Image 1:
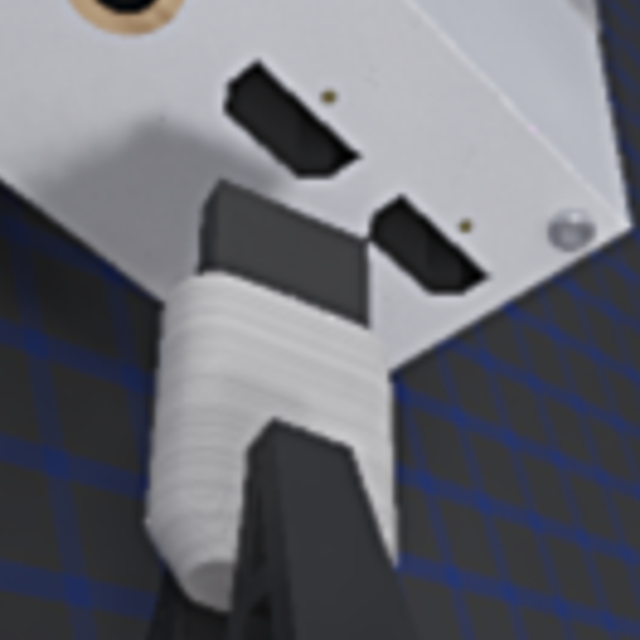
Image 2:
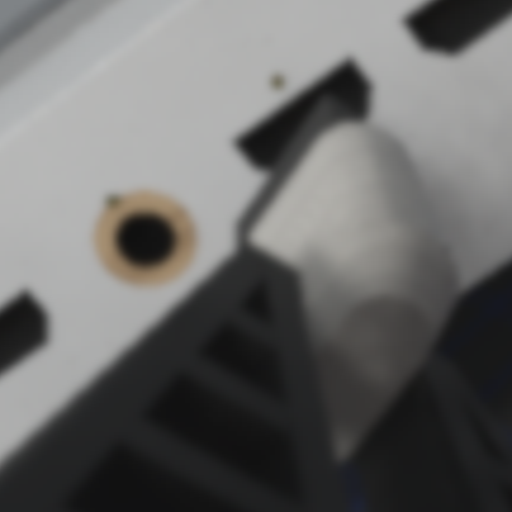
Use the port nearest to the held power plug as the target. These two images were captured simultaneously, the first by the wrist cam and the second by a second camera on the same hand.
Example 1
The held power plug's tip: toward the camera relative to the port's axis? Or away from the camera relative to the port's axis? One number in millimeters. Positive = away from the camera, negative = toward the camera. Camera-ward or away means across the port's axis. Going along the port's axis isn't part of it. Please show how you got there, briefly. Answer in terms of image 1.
Image 1: tip at [279, 231], port at [285, 127]
Image 2: tip at [307, 177], port at [309, 123]
Let g be the gap along the axis, d the offset away from image 1's camera, and s the offset to the right in image 1
s ≈ -0.5 mm
In image 1 it looks 11.6 mm out along the axis: 0.61 g + 0.79 d = 11.6
In image 2 it looks -1.5 mm across the axis (right is positive): 0.95 d + 0.32 s = -1.5
Solving: g = 20.8 mm, d = -1.4 mm
Answer: -1.4
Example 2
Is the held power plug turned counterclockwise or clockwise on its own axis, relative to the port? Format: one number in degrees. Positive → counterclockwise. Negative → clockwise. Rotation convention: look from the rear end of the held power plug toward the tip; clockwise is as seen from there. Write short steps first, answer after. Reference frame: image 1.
Across its tip, its midline runs from [204, 200] to [351, 261]
Matched to the port, that would run from [221, 183] to [333, 277]
So it's rolled about 20° counterclockwise
Answer: 20
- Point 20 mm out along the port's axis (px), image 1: [283, 236]
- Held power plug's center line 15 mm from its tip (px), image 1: [277, 324]
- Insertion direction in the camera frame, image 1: [0.02, -0.79, 0.62]
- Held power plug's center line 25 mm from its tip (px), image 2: [323, 259]
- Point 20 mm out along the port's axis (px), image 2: [319, 172]
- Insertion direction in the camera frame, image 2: [0.00, -0.30, 0.95]
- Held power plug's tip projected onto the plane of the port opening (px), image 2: [298, 125]
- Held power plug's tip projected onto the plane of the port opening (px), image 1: [281, 118]
